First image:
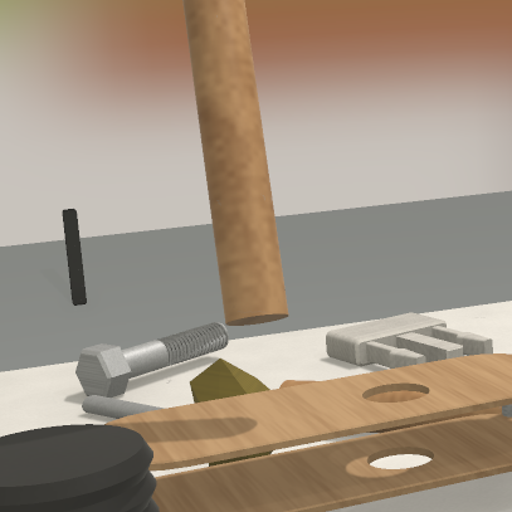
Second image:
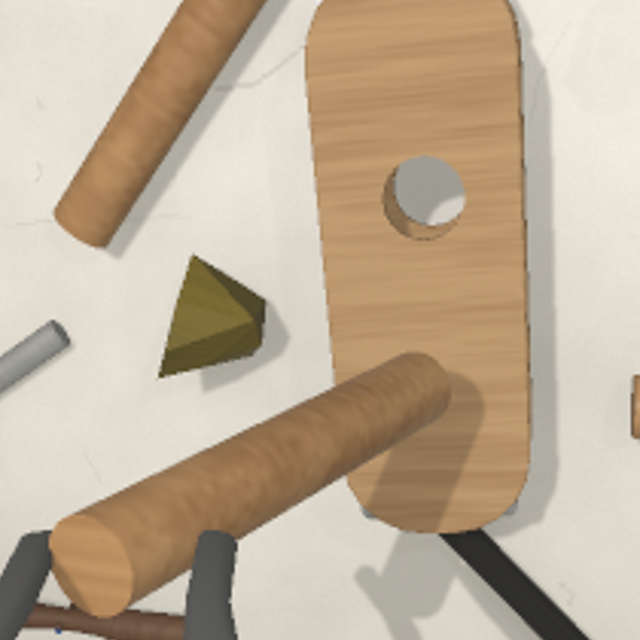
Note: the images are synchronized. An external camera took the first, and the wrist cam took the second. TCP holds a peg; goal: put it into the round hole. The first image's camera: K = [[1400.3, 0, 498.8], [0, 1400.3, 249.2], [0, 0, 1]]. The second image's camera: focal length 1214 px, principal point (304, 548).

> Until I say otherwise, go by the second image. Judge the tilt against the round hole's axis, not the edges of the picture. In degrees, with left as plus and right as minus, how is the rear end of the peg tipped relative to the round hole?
+20.3°
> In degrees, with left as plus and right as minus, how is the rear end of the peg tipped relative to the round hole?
+20.3°
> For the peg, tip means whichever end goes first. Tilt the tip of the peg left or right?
Left
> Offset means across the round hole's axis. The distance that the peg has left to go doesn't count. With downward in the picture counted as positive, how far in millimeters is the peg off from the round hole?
+31.3 mm
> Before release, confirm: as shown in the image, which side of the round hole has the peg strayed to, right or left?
Right
